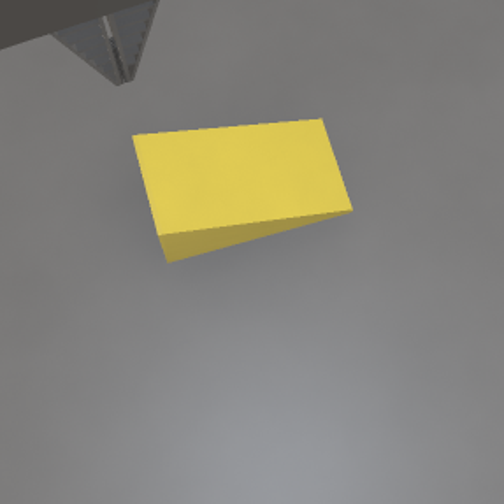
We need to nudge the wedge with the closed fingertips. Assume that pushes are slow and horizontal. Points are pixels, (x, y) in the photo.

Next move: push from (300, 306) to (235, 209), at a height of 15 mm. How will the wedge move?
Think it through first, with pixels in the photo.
In the photo, it goes mostly up.
The center of mass is at (219, 187).
The push's line passes through the center of mass.
Pushing up, through the center of mass, slides it with almost no turn.
Answer: It slides along with almost no turn.
